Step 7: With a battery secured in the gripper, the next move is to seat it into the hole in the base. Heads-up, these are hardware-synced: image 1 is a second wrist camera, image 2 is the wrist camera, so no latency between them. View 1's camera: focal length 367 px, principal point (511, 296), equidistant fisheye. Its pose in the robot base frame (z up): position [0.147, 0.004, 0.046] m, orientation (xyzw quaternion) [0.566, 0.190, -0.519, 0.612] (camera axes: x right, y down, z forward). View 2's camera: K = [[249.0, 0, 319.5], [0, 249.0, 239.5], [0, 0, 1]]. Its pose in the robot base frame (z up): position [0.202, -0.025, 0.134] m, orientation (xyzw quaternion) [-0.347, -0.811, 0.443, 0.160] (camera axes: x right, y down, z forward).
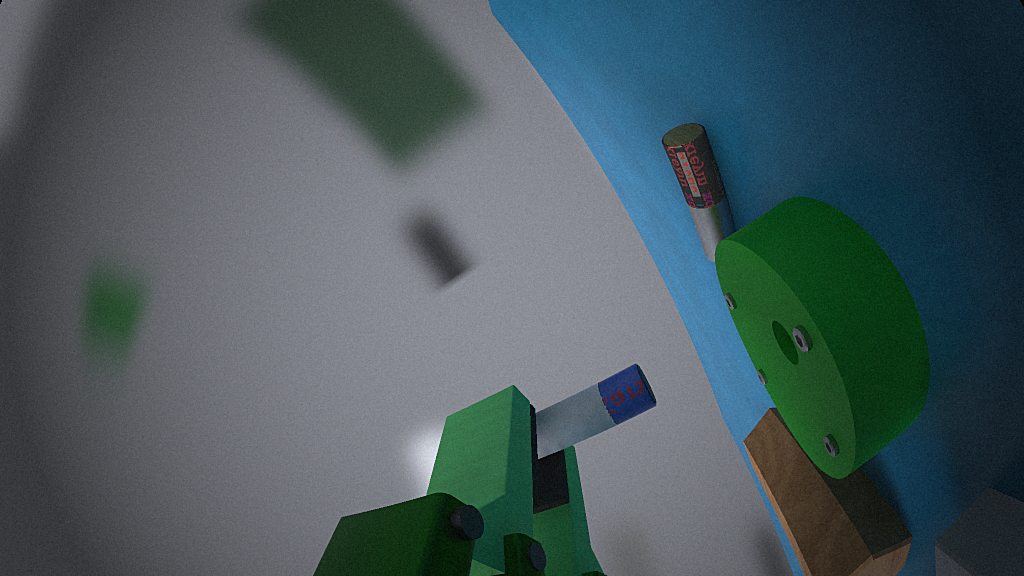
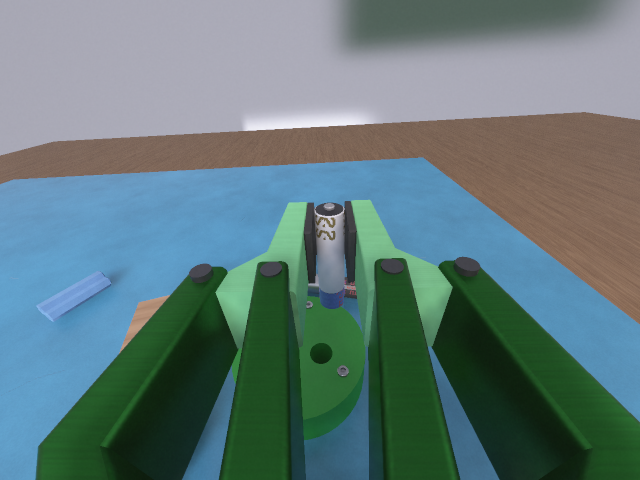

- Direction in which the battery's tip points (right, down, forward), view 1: [0.82, -0.50, -0.29]
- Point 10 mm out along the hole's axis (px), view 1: (748, 366)
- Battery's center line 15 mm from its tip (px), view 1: (587, 413)
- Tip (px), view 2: (332, 300)
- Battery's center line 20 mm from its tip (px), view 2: (330, 264)
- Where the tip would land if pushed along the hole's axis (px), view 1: (769, 311)
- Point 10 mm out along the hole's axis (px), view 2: (320, 340)

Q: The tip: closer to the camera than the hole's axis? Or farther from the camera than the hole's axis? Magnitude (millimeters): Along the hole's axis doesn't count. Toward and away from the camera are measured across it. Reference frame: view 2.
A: 4.7 mm farther

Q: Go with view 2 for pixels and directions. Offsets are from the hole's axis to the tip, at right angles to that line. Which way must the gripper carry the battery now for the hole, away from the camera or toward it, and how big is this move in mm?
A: Toward the camera, 4.7 mm.
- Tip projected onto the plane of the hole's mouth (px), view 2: (333, 343)
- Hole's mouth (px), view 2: (321, 353)
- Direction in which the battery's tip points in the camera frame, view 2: [0.05, 0.83, 0.56]
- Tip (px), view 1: (647, 383)
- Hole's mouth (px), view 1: (785, 342)
